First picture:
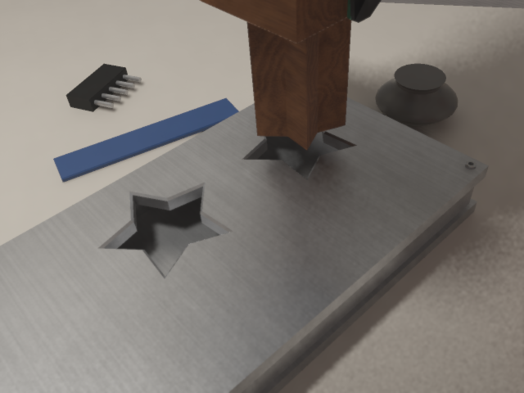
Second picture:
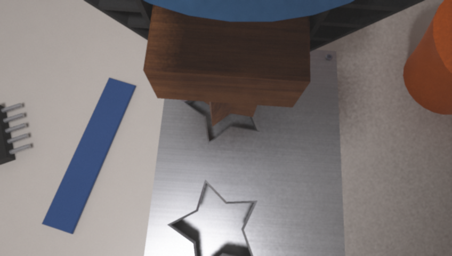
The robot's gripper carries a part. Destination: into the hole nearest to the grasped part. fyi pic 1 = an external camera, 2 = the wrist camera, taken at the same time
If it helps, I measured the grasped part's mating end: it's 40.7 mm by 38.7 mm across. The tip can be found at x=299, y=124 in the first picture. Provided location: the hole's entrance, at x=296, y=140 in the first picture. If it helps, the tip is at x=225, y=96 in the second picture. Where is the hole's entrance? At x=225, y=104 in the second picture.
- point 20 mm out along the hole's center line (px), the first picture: x=295, y=105
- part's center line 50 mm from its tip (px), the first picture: x=297, y=21
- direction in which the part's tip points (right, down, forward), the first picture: [0.07, 0.71, 0.70]
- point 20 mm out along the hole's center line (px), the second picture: x=225, y=92
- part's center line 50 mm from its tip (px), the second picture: x=228, y=55
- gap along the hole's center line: 9 mm
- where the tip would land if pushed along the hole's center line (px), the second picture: x=225, y=101
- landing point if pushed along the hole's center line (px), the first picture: x=299, y=139
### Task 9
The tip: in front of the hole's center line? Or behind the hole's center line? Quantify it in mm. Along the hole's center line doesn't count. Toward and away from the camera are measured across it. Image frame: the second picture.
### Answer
behind, 2 mm
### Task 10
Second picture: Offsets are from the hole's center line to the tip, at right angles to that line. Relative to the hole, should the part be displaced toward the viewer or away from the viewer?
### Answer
Toward the viewer
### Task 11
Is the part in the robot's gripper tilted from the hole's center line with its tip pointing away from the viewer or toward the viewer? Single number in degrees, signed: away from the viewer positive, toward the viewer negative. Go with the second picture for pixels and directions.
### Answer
0
